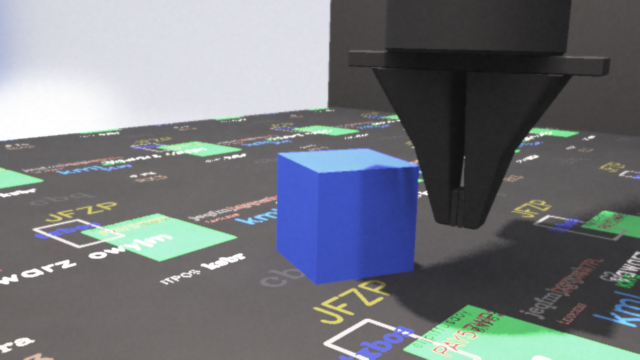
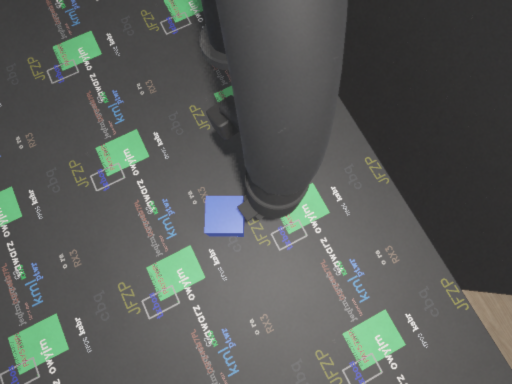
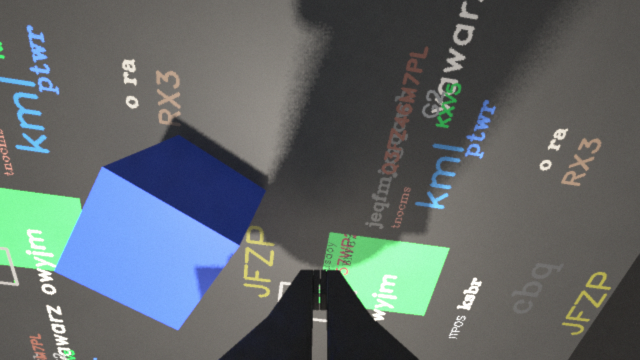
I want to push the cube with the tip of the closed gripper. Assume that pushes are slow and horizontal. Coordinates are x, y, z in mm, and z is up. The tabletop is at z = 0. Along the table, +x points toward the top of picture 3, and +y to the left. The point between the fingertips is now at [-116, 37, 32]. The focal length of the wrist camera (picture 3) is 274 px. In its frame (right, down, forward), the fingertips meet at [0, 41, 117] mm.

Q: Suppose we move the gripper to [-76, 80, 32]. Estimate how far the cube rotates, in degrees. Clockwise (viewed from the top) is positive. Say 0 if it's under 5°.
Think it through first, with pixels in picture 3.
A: The push goes from [320, 276] to [207, 190].
In picture 3, it goes mostly left.
The center of mass is at [178, 223]. Projected to the push's height, it's at [168, 234].
The push's line passes above the center of mass.
Pushing left, above the center of mass, turns it counterclockwise.
Answer: -44

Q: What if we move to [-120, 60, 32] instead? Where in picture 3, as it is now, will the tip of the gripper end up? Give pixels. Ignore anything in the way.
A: [267, 284]

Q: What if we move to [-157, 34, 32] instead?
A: [326, 347]

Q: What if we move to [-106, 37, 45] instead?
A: [319, 280]
